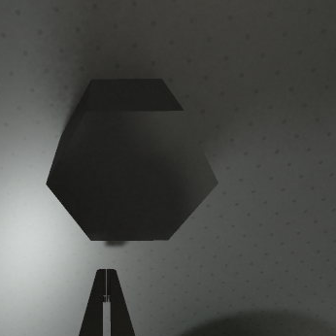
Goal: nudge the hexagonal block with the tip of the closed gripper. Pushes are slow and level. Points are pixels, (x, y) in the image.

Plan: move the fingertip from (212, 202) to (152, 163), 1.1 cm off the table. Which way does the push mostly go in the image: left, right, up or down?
left

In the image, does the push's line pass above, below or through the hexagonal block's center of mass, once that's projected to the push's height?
Through it

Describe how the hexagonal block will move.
It slides along with almost no turn.
